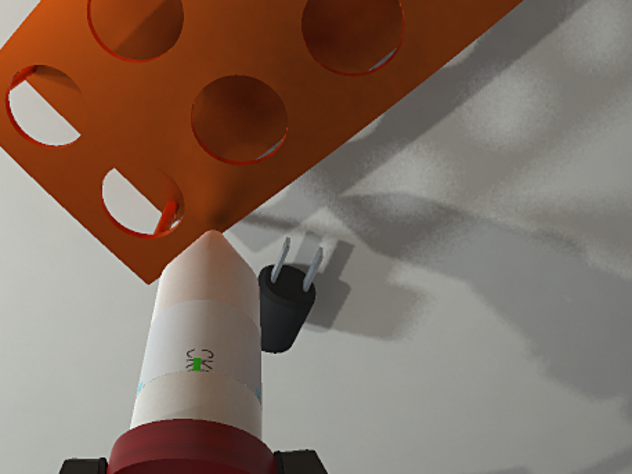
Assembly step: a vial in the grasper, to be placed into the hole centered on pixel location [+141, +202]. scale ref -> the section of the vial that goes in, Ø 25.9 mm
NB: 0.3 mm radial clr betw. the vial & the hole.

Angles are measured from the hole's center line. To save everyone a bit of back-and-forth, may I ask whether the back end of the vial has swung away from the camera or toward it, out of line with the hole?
Toward
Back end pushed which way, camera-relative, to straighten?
Away from the camera.
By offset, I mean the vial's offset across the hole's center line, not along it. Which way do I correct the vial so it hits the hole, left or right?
left
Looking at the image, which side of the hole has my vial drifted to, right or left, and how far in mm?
Right, 23.8 mm
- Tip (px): x=213, y=239
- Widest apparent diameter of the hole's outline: 88 px
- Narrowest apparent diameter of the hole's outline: 72 px
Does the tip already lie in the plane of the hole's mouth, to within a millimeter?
No
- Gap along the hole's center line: 5.3 mm
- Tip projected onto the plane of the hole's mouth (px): x=215, y=229
